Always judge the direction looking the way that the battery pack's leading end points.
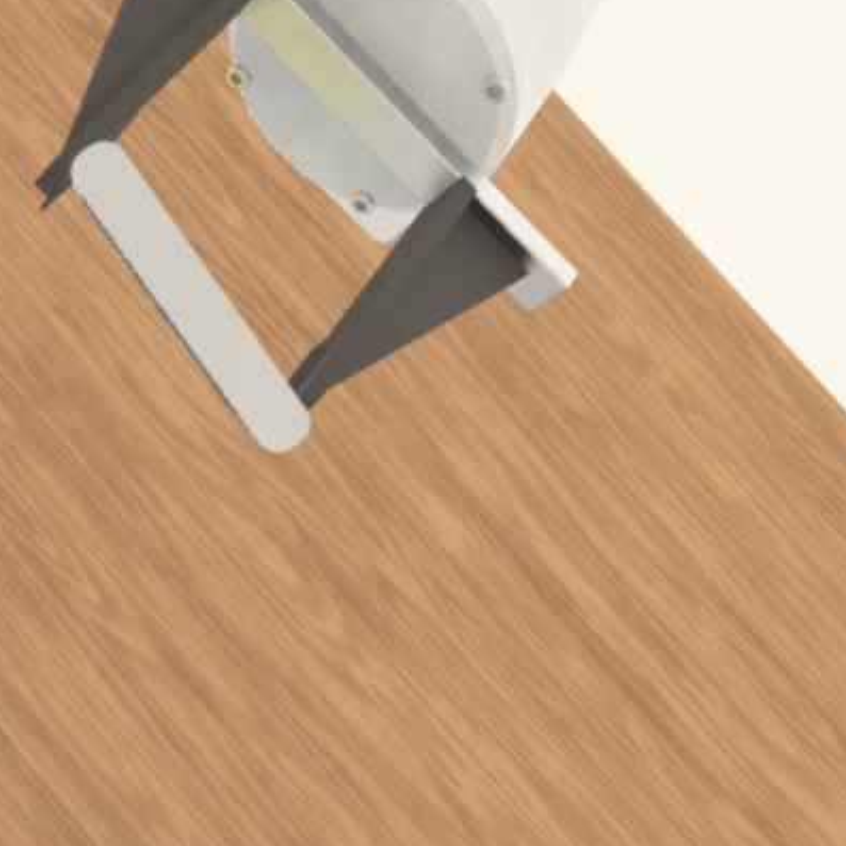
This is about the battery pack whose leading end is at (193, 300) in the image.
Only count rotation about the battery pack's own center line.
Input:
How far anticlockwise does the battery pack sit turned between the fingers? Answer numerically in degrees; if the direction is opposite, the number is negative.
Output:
11
